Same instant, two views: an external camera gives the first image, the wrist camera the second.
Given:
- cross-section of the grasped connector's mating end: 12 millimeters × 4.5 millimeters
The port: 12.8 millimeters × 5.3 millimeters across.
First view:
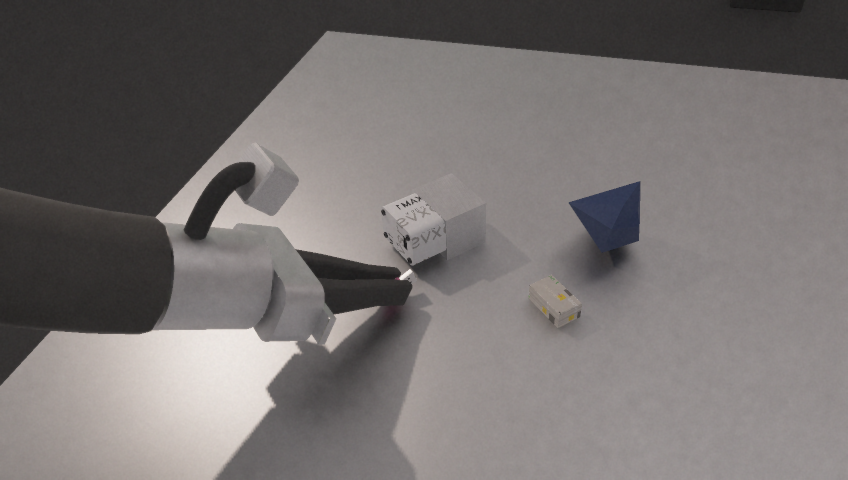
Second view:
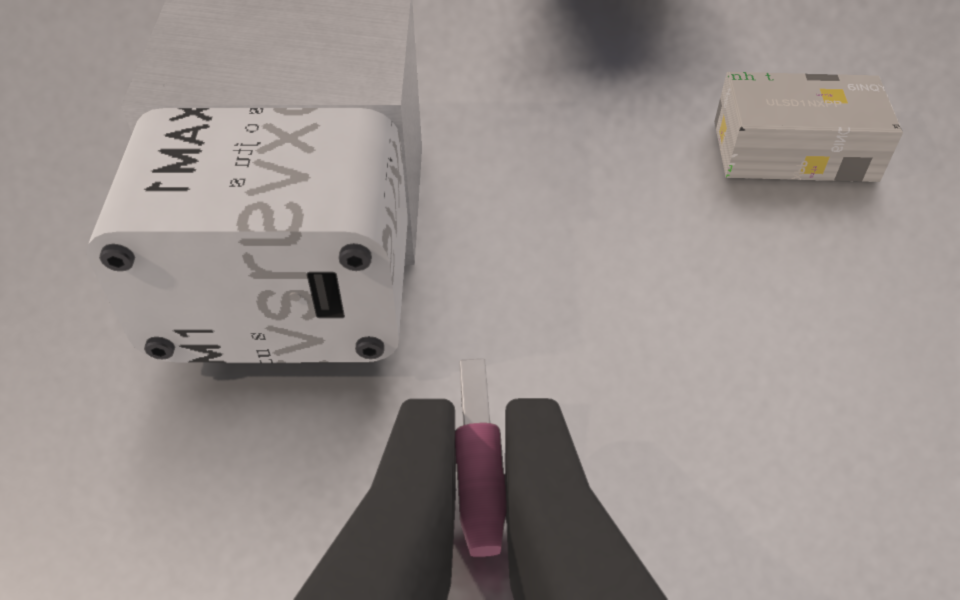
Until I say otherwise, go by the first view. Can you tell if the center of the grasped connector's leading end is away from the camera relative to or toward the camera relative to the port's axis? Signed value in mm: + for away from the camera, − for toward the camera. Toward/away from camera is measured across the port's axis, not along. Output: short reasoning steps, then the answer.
The first view: tip at [413, 274], port at [405, 243]
The second view: tip at [472, 370], port at [326, 295]
Let g be the gap along the axis, d the offset away from the first view's camera, and s the offset downward in the first view
s ≈ 26.0 mm
In the first view it looks 4.3 mm out along the axis: 0.94 g + 0.35 d - 0.01 s = 4.3
In the second view it looks 27.5 mm across the axis (right is positive): -0.51 d + 0.86 s = 27.5
Solving: g = 8.6 mm, d = -10.1 mm
Final answer: -10.1
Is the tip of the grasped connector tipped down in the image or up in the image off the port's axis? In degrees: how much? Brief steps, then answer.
Tip at [413, 274]
10 mm back along its center line: [403, 282]
If it were straight, that would be at [402, 279]
The difference has a component of 2.9 px down in the image
At about 1.26 px/mm, that's 2.9 / 1.26 = 2.3 mm
Its tail end leans asin(2.3 / 10) = 13° that way, so its tip points up in the image
Final answer: up, 13°
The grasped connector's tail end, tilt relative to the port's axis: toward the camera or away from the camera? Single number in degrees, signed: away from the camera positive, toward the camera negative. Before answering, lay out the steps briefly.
If it were straight, the grasped connector would be seen about 70° from end-on
It's seen about 79° from end-on
Its tail end leans 79 - 70 = 9° away from the camera, so its tip points toward the camera
Final answer: 9
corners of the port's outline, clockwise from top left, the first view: [403, 235], [406, 239], [407, 250], [404, 247]
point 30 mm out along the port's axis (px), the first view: [373, 257]
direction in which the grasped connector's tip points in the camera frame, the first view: [0.76, -0.60, 0.24]
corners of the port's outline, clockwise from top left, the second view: [305, 271], [336, 271], [345, 318], [316, 318]
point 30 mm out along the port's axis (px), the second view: [304, 444]
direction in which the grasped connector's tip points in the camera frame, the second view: [-0.07, -0.90, 0.42]
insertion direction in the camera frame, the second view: [0.00, -0.77, 0.64]
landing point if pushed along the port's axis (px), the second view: [472, 333]
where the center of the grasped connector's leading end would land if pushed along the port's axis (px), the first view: [422, 270]
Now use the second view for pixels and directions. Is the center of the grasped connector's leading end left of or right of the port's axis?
right
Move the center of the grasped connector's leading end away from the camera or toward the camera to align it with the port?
toward
